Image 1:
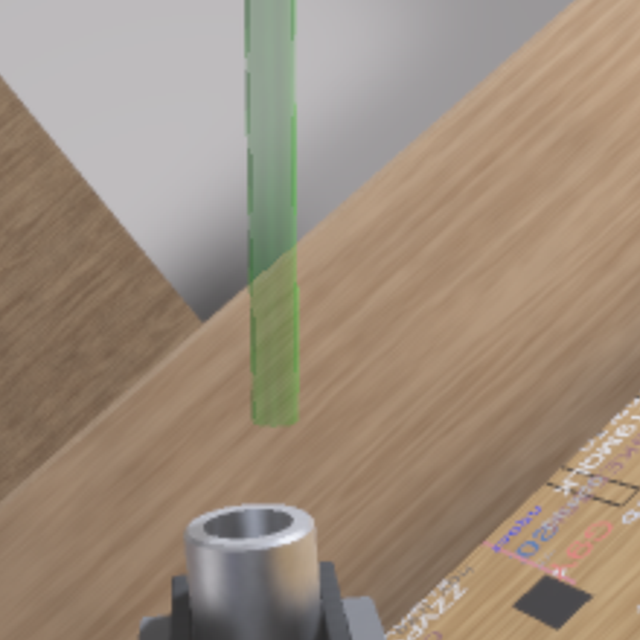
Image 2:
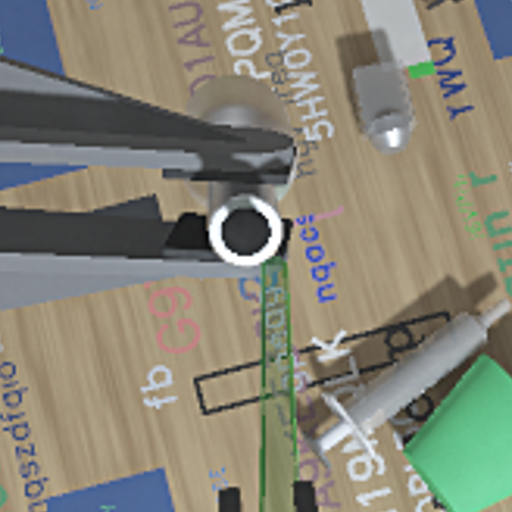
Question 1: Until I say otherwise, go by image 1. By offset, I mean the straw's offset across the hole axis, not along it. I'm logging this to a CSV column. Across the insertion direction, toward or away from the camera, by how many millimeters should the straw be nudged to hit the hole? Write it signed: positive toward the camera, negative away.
4.4
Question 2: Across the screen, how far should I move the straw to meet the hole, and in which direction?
3.4 mm to the left
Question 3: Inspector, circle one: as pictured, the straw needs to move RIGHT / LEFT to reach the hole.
Left
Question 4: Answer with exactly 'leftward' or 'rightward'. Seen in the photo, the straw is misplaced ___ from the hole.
rightward
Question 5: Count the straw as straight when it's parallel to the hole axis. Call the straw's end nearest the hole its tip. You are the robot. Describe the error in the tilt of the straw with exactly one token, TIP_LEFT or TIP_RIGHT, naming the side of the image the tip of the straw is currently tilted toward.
TIP_LEFT
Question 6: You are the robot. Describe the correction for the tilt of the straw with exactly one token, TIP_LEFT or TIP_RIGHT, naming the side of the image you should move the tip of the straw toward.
TIP_RIGHT
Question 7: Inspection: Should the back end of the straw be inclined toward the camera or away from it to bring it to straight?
The back end should be inclined 2° away from the camera.
